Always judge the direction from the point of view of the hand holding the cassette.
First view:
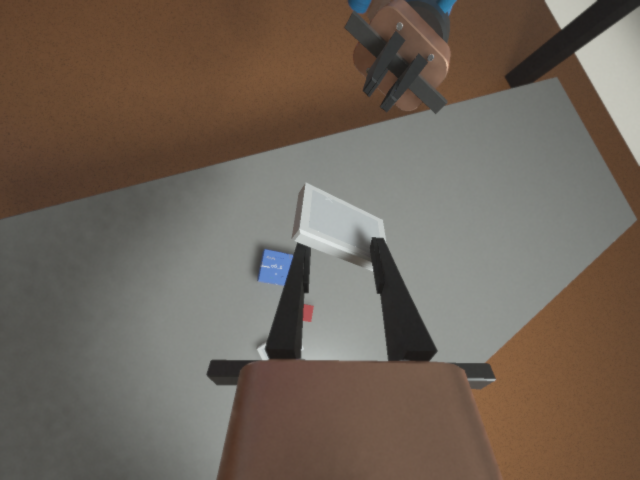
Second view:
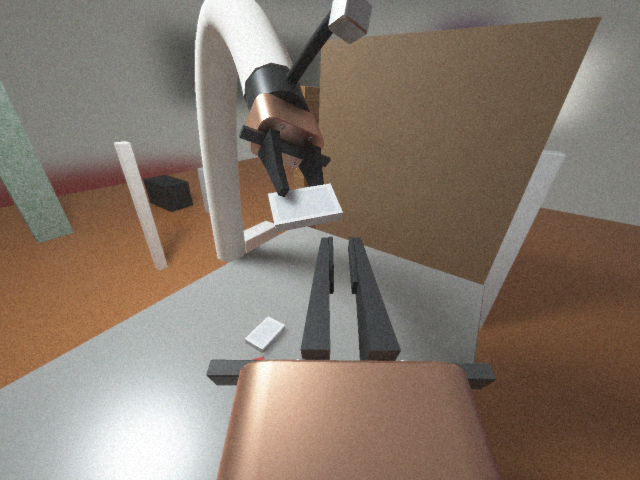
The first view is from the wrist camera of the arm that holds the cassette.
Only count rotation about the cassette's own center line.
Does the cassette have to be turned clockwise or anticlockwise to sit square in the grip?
anticlockwise
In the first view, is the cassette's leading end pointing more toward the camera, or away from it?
away
